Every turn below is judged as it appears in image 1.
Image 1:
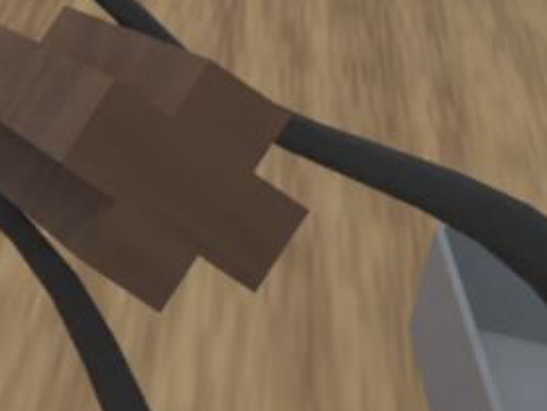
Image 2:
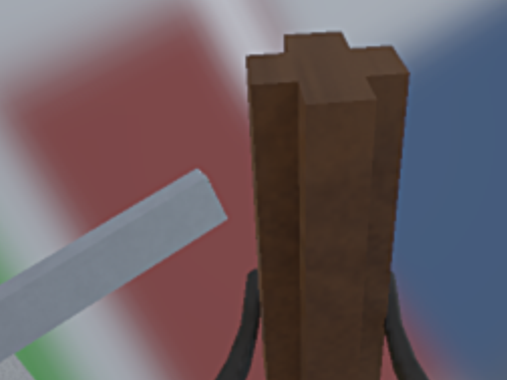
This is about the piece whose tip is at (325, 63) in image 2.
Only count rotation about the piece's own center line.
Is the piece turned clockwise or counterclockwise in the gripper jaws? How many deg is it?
Counterclockwise, 10 degrees
